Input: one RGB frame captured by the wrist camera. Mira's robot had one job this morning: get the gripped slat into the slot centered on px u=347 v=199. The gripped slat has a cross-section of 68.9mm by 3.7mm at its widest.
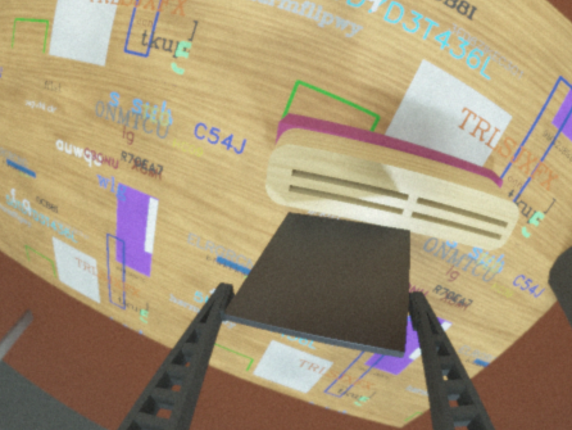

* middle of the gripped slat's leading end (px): (348, 222)
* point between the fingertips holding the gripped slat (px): (320, 293)
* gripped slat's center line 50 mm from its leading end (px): (329, 281)
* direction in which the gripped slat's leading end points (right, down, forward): [0.30, -0.58, 0.76]
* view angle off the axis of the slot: 26.4°
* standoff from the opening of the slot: 16 mm
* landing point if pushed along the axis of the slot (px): (346, 209)
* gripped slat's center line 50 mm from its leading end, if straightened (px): (352, 282)

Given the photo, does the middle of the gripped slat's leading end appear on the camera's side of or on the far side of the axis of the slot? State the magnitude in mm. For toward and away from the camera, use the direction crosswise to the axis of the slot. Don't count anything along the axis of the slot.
far side, 6 mm

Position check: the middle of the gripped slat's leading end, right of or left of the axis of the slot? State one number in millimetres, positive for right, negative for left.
-1

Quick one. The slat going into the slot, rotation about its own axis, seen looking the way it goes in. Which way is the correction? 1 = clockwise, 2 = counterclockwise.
1

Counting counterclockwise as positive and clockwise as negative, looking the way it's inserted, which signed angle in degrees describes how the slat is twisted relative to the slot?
10.3°
